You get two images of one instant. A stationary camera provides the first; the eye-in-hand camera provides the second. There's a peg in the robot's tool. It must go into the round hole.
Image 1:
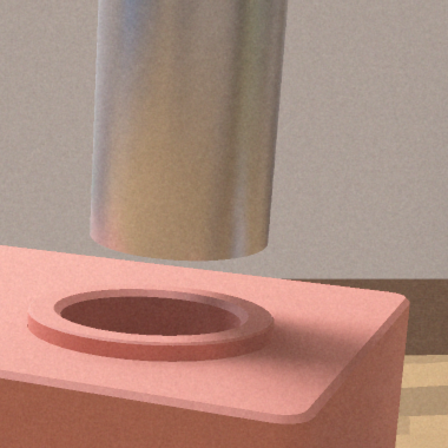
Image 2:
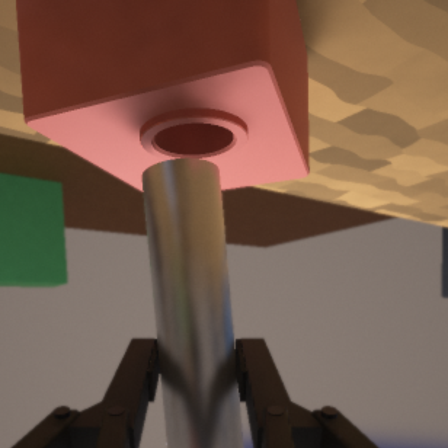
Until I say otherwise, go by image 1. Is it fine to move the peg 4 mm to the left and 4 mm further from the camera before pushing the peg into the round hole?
Not yet. That move goes the wrong way. Tilt the peg's tail end 4.2° further from the camera, pivoting on its tip. Move the peg 4 mm to the left and 4 mm nearer to the camera. Then slide it straight in.
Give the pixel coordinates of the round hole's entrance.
[150, 310]
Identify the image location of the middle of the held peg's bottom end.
[178, 236]
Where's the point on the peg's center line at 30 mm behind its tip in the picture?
[189, 57]
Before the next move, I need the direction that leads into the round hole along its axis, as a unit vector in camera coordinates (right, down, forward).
[-0.04, 0.97, 0.24]
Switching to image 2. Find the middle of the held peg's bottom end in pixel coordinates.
[180, 175]
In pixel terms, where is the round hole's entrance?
[194, 142]
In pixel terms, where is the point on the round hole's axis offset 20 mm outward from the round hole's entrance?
[196, 195]
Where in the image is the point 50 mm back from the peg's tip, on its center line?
[192, 304]
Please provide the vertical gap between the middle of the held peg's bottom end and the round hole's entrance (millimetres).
12 mm
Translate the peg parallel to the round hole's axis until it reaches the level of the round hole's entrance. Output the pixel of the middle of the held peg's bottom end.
[179, 142]
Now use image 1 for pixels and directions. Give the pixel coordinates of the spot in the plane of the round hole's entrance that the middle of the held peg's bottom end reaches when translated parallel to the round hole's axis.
[174, 306]
